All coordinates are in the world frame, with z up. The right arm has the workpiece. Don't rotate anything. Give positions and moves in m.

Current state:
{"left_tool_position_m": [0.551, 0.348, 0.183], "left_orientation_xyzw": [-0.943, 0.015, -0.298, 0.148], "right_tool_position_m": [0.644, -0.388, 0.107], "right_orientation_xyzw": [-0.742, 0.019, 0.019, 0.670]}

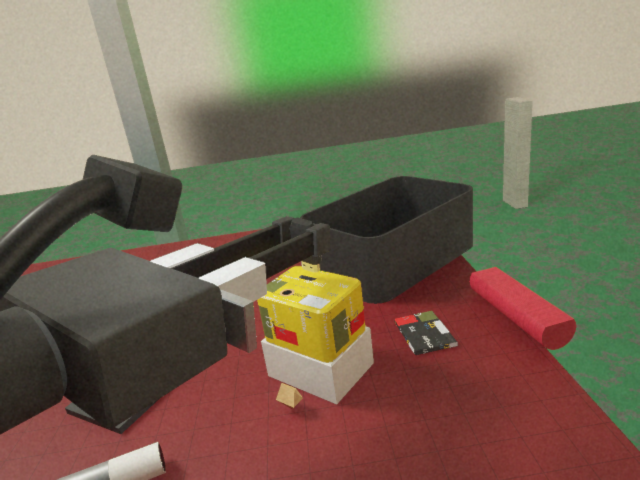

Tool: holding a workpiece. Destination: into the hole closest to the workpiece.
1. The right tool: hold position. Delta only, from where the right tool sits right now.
[0.000, 0.000, 0.000]
